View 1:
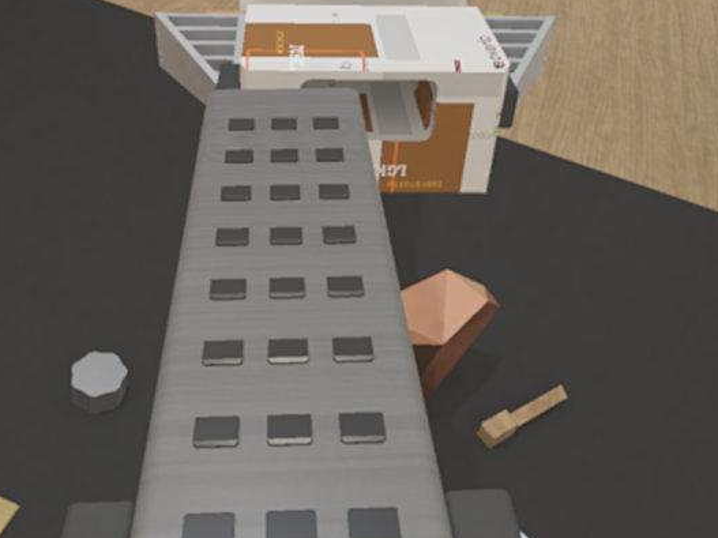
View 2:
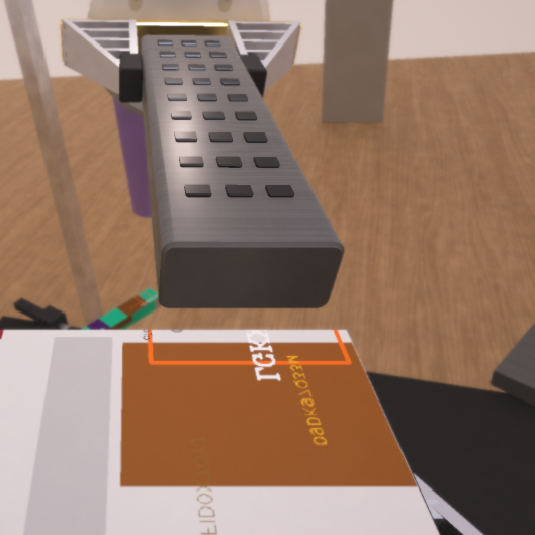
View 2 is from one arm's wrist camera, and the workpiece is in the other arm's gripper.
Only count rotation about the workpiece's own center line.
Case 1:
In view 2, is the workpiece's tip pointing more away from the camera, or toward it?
toward
